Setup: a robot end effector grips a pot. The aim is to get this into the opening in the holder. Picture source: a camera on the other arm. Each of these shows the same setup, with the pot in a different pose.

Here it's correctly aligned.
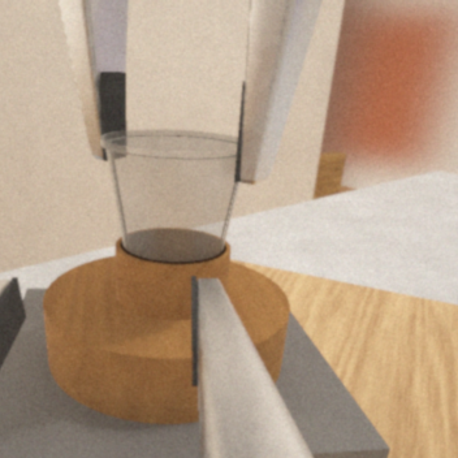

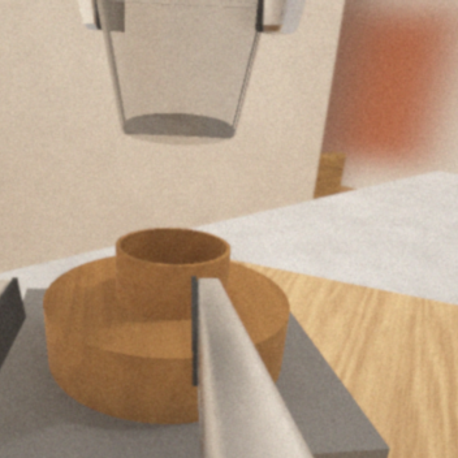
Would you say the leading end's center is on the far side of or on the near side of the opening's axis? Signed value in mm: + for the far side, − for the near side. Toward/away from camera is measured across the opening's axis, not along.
-7
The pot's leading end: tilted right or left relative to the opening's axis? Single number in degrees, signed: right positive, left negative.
0.0
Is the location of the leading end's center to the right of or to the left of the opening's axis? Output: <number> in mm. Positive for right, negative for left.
0
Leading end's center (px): [178, 128]
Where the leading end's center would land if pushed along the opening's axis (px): [174, 251]
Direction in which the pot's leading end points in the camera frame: [-0.04, 0.83, 0.56]
